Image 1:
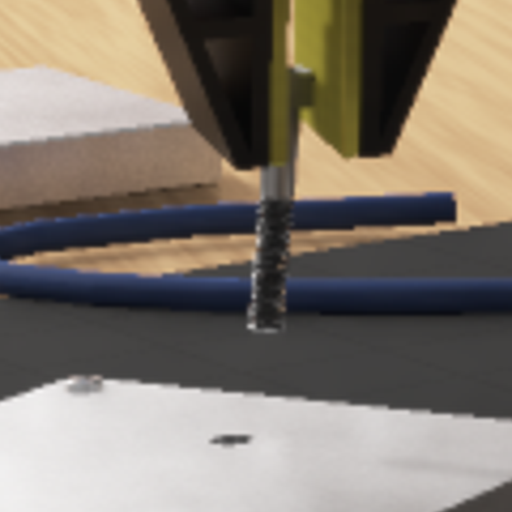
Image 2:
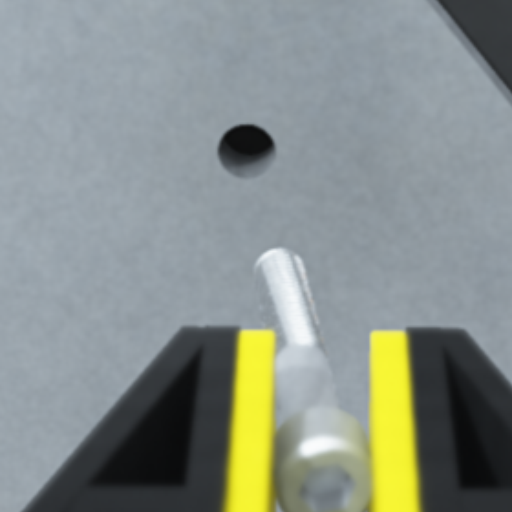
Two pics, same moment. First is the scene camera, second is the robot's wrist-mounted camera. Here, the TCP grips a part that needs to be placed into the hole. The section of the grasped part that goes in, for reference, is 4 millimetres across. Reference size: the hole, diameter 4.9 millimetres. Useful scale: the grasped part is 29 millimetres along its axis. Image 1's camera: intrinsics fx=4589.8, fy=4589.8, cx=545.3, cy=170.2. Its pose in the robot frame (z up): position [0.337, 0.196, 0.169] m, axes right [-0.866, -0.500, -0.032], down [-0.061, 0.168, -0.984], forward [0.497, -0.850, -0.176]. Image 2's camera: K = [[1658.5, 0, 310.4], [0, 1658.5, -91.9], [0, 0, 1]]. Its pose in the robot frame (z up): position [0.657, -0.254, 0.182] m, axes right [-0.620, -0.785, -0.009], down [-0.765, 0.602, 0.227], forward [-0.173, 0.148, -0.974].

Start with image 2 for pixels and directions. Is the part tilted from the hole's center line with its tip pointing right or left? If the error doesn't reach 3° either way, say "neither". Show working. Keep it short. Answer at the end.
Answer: Tip at (278, 271)
20 mm back along its center line: (309, 408)
If it were straight, that would be at (270, 407)
The difference has a component of 39.2 px right
At about 15.36 px/mm, that's 39.2 / 15.36 = 2.6 mm
Its rear end leans asin(2.6 / 20) = 7° that way, so its tip points left
=> Left
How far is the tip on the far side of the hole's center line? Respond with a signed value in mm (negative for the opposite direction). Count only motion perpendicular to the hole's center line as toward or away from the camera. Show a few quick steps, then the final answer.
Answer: Image 2: tip at (278, 271), hole at (246, 151)
Image 1: tip at (265, 329), hole at (231, 439)
Let g be the gap along the axis, d the offset away from image 2's camera, and s the offset to the right in image 2
s ≈ 3.5 mm
In image 2 it looks 8.8 mm out along the axis: 0.37 g + 0.93 d - 0.03 s = 8.8
In image 1 it looks 12.0 mm out along the axis: 0.97 g - 0.23 d + 0.05 s = 12.0
Solving: g = 13.2 mm, d = 4.3 mm
=> +4.3
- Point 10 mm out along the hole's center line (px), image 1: (228, 352)
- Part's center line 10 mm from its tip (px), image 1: (273, 240)
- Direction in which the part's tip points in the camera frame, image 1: [-0.09, 0.99, 0.14]
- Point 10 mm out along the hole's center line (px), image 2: (240, 198)
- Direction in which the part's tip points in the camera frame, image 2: [-0.12, -0.23, 0.97]
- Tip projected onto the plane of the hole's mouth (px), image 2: (283, 203)
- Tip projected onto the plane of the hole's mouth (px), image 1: (270, 445)
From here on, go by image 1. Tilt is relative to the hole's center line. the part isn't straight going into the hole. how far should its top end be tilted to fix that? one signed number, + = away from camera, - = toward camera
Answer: -2°
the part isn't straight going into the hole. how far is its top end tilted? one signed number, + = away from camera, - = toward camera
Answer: +2°
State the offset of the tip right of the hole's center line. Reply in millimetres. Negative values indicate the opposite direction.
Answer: +4.3
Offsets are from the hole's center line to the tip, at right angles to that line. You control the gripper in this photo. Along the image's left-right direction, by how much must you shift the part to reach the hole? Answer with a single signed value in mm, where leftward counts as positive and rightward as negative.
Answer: +4.3 mm
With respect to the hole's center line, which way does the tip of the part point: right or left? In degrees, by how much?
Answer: 7° left
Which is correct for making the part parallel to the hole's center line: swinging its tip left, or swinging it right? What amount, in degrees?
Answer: 7° right
